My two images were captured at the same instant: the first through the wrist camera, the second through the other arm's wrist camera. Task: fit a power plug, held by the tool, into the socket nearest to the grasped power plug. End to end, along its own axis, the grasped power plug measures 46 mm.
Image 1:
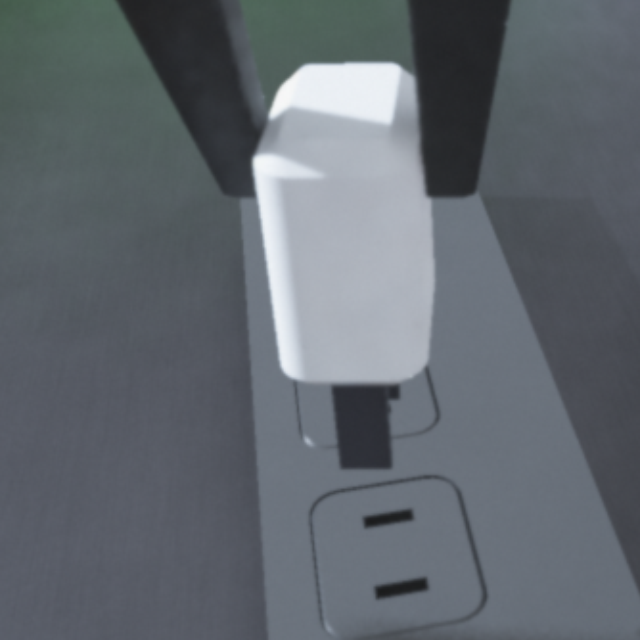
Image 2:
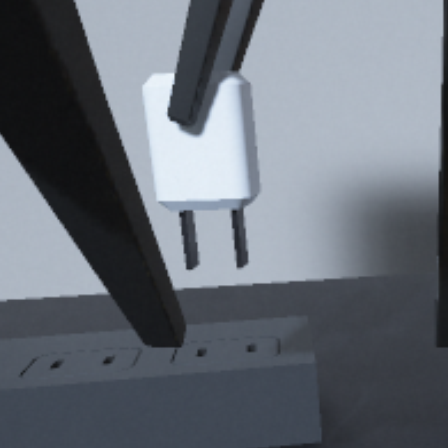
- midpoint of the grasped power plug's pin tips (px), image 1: (371, 431)
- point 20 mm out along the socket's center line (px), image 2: (218, 275)
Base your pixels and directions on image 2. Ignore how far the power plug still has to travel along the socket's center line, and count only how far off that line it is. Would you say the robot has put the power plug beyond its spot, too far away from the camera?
No
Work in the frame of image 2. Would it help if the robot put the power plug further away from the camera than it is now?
Yes
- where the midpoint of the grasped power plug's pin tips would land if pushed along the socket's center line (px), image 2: (227, 351)
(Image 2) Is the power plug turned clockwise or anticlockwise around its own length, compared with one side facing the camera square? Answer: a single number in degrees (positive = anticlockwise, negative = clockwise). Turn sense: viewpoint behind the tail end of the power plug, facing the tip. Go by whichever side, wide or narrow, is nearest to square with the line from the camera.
-17
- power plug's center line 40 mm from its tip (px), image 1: (347, 153)
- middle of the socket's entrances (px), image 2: (226, 350)
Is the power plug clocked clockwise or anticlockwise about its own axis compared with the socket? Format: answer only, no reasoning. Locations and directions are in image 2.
clockwise
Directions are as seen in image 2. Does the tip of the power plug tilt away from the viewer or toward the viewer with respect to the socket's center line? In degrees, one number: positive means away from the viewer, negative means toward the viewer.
0
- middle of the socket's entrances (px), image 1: (394, 552)
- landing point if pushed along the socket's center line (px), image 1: (382, 555)
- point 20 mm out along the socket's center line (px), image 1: (386, 442)
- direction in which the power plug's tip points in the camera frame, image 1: [0.01, 0.85, 0.52]
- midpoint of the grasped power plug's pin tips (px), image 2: (218, 267)
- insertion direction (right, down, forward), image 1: [0.01, 0.85, 0.52]
